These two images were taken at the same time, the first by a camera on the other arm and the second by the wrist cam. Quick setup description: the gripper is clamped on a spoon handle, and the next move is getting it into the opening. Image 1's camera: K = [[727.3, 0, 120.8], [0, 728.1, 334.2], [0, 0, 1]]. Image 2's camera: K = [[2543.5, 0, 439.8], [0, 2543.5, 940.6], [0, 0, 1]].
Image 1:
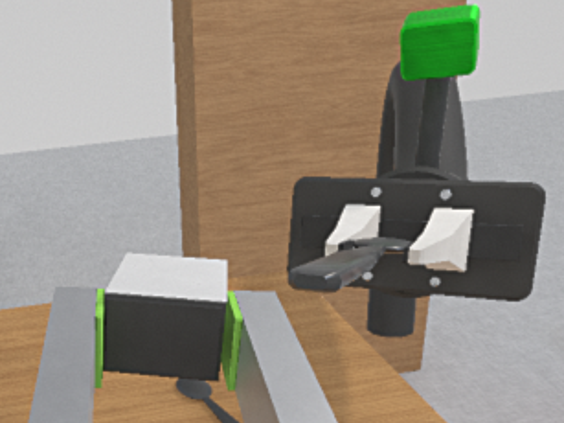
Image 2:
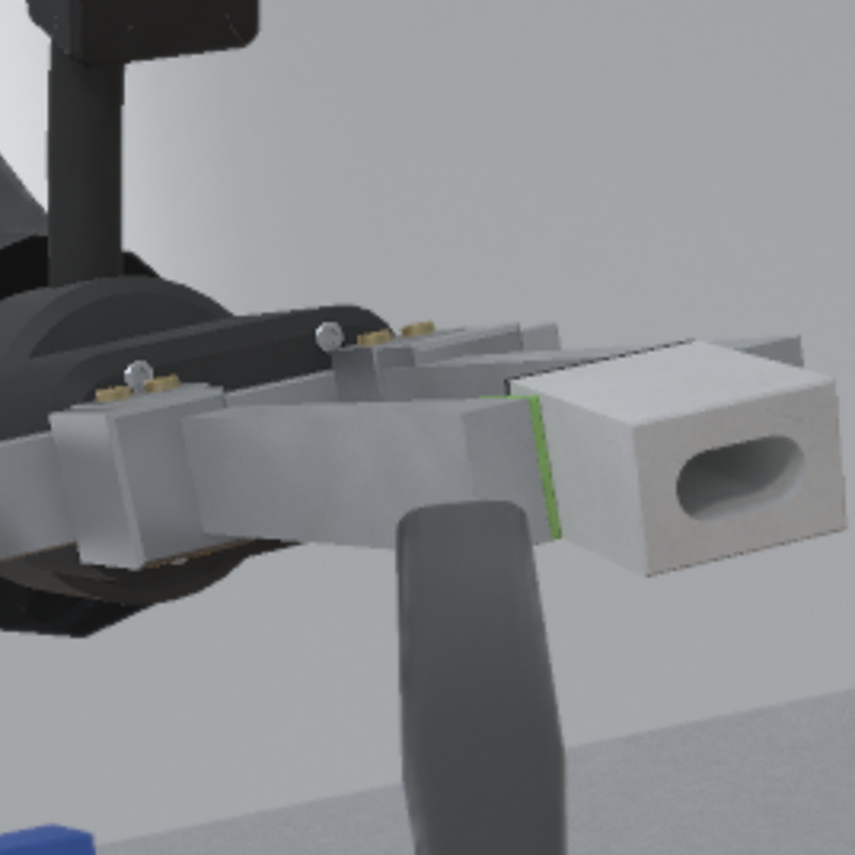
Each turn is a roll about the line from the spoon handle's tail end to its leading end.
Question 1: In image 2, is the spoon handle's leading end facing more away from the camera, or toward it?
Away
